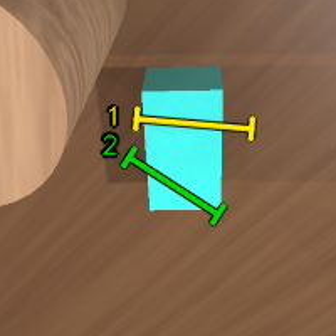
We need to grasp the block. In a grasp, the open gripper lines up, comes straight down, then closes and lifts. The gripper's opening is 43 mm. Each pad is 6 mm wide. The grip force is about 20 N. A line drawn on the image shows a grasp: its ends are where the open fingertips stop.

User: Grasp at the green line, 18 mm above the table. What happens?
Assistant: It slips out as the fingers close.
